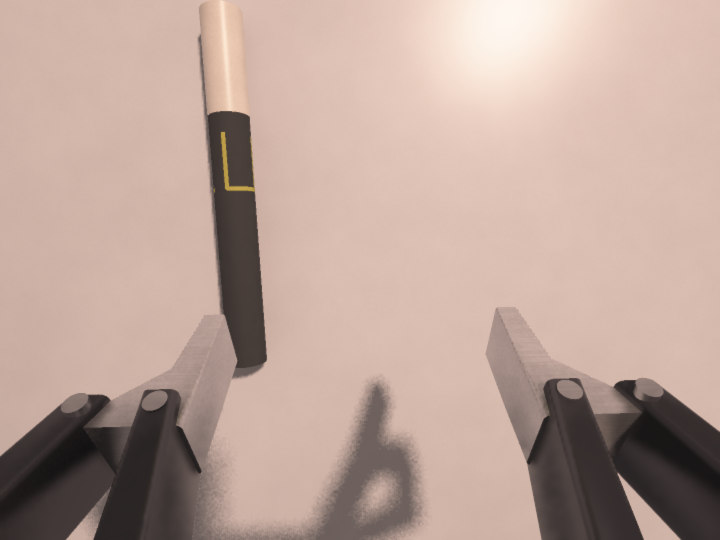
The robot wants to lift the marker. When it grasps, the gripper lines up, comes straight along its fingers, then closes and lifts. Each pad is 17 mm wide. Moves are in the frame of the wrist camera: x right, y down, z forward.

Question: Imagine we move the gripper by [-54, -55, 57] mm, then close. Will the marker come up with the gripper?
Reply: Yes.

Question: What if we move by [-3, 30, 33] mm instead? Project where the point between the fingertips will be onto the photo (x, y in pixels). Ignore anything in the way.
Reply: [351, 407]
